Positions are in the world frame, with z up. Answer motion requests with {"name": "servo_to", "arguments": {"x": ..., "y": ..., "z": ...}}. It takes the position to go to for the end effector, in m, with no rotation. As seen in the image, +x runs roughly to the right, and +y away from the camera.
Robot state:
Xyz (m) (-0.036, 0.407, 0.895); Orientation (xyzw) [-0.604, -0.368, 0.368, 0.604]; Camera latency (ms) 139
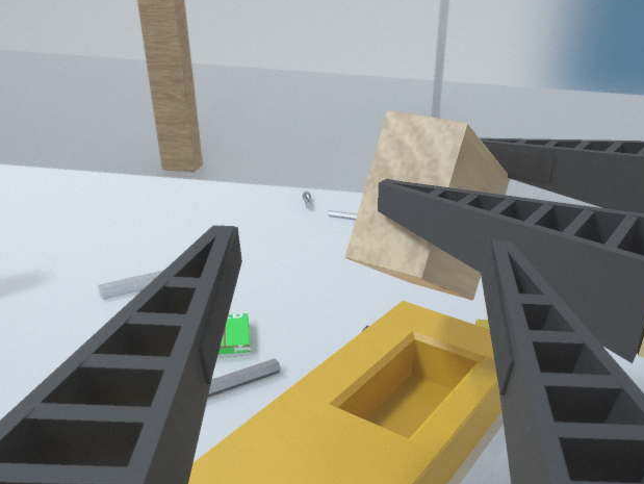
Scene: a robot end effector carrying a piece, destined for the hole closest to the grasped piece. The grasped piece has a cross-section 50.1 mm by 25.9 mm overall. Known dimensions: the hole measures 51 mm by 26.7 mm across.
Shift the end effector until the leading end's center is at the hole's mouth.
{"name": "servo_to", "arguments": {"x": -0.034, "y": 0.399, "z": 0.862}}
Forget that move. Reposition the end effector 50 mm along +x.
{"name": "servo_to", "arguments": {"x": 0.014, "y": 0.407, "z": 0.895}}
